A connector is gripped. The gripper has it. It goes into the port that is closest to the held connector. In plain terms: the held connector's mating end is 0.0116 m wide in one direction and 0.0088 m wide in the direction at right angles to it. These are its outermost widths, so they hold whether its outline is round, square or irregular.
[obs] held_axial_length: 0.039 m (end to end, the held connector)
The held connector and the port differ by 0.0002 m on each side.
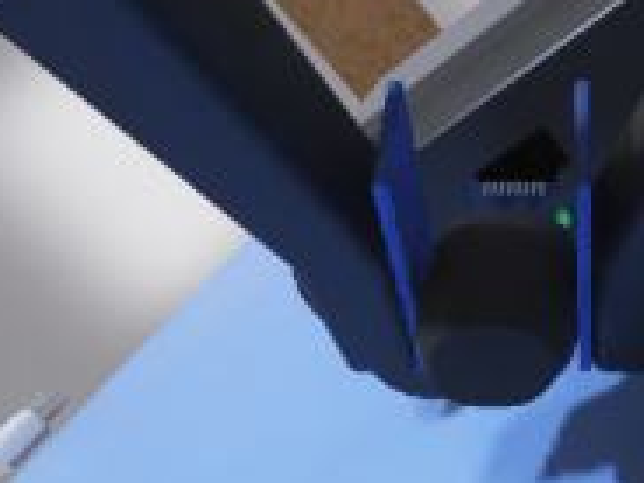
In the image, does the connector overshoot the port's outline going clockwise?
Yes.
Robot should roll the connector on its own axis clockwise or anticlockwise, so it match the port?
anticlockwise
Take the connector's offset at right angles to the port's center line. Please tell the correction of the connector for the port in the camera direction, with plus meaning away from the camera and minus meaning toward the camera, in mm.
-1.4 mm
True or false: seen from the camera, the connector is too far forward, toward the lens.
False
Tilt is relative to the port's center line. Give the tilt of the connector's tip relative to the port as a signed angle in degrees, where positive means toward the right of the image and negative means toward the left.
-4°
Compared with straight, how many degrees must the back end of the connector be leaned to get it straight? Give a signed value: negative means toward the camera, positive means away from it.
+3°
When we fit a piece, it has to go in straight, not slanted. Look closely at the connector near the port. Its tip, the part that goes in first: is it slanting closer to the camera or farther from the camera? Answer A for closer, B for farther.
B
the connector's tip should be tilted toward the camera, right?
yes
